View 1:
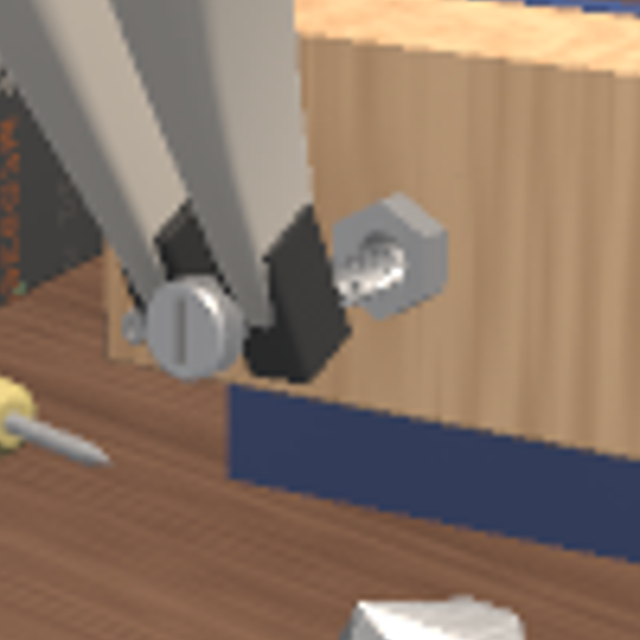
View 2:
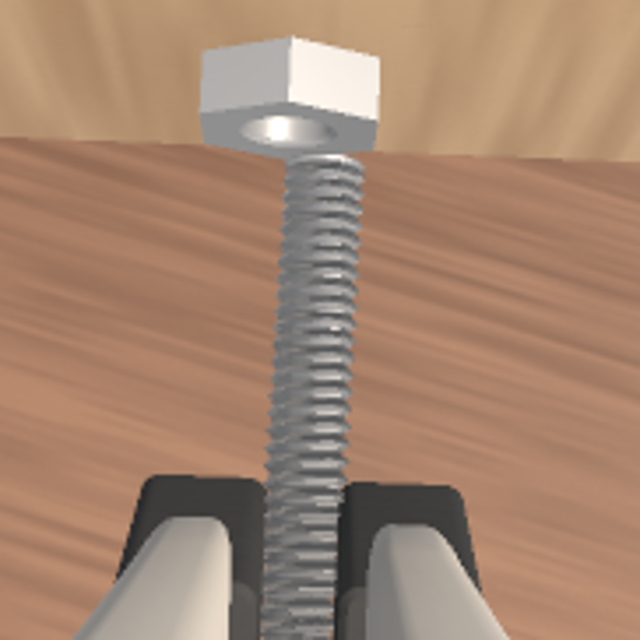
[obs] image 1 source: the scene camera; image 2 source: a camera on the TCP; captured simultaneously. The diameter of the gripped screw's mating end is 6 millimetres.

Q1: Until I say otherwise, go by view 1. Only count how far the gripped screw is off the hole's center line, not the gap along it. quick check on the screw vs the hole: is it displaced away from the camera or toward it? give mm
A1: toward the camera, 2.4 mm

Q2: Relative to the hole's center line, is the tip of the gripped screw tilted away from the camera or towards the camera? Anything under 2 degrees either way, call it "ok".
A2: ok

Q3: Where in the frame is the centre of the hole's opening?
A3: (378, 261)

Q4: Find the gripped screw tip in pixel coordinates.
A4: (387, 269)

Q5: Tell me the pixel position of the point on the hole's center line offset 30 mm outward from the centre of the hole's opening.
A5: (232, 314)

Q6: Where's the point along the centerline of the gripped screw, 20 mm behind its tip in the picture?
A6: (288, 299)

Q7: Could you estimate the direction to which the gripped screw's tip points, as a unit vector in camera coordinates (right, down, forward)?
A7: [0.67, -0.21, 0.72]

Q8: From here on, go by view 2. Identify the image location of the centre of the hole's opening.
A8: (288, 132)

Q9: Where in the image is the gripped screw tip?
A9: (325, 164)

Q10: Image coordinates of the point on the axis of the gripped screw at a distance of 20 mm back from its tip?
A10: (307, 440)

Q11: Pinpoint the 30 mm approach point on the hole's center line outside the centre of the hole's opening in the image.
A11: (269, 556)

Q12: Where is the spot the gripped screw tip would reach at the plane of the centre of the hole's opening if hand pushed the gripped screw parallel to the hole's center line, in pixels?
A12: (326, 134)

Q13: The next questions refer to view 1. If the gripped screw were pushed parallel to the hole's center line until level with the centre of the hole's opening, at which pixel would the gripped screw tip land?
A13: (398, 265)
